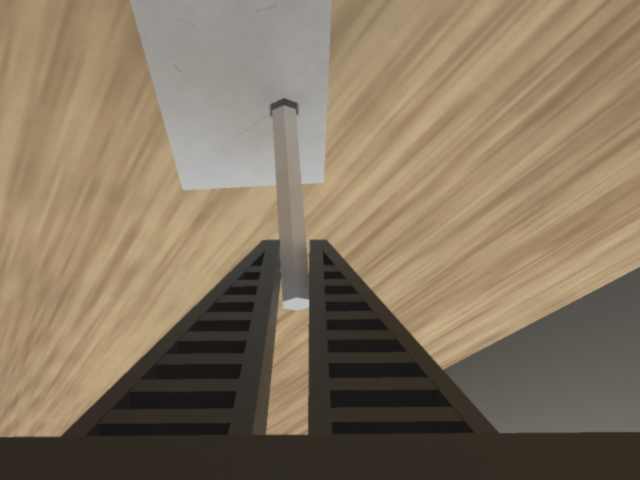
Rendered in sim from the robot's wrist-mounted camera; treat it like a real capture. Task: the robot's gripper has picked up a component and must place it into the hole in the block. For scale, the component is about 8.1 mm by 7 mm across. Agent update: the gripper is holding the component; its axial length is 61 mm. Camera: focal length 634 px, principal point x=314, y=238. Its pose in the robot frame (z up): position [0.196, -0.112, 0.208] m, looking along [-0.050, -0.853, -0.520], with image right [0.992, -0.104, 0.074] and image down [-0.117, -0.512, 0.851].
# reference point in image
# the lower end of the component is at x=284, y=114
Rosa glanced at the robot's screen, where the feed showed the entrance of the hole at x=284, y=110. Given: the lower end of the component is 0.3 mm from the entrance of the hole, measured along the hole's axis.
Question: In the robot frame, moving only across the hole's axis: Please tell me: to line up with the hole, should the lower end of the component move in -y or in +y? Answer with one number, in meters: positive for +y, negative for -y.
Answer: 0.0016

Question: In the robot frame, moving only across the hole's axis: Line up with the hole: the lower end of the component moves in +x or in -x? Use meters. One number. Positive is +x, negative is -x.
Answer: 0.0003

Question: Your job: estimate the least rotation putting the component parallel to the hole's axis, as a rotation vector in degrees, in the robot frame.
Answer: [-2, 0, 0]

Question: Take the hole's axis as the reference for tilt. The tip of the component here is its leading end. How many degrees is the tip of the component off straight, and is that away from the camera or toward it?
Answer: 2°, toward the camera

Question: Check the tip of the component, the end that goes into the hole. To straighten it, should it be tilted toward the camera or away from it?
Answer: Away from it

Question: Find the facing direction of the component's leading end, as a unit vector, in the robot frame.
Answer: [0.00, 0.04, -1.00]

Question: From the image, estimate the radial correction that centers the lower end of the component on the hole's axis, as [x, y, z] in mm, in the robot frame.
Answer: [0.3, 1.6, 0.0]
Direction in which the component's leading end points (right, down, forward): [-0.07, -0.87, 0.49]
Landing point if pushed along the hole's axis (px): x=284, y=113
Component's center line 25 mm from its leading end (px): x=288, y=184

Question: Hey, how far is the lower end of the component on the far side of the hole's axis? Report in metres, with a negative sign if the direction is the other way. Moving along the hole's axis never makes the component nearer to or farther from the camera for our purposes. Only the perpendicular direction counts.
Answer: 0.0016

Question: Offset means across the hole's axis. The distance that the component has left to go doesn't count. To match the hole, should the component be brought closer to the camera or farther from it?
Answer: Closer
